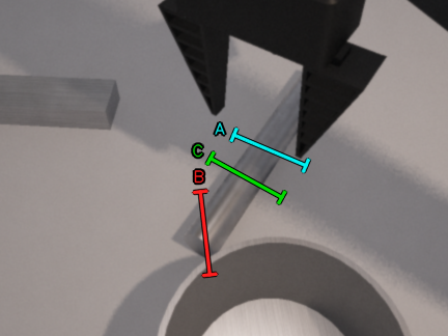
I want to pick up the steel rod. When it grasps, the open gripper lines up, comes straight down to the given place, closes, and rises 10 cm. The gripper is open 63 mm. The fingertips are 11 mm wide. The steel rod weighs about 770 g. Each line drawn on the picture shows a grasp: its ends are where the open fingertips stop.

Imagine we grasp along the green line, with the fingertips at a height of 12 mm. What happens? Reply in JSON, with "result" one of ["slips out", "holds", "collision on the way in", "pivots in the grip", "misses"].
{"result": "pivots in the grip"}
